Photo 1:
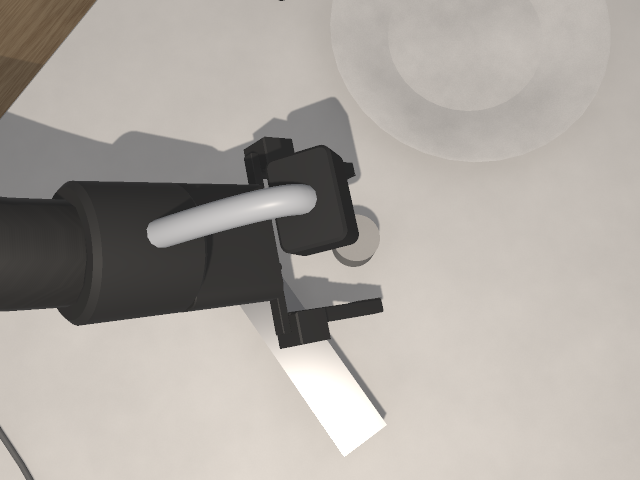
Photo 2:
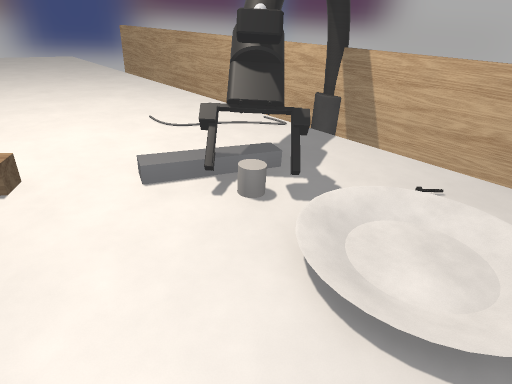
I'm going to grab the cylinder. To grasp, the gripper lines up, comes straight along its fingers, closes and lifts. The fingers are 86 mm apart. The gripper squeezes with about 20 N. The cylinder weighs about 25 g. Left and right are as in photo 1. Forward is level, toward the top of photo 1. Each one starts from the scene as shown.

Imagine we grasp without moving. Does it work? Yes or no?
Yes

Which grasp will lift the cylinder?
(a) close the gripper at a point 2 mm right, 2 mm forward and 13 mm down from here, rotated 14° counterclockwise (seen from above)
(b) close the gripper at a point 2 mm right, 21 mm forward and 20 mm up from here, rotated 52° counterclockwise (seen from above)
(a)

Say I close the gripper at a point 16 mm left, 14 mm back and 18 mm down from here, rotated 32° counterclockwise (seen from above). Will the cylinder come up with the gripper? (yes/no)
no

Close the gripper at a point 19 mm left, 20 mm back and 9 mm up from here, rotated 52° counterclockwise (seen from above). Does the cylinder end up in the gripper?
No.

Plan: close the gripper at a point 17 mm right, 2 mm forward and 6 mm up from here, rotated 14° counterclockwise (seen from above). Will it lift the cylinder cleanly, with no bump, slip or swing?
No

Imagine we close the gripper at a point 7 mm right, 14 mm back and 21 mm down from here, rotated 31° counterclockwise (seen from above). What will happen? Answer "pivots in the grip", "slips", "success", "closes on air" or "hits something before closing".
success

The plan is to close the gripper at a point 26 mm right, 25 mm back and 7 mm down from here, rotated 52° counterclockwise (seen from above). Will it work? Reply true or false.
false

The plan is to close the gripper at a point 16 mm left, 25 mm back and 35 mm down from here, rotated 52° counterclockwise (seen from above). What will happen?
A finger hits the steel bar on the way in.

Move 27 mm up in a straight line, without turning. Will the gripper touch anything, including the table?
No
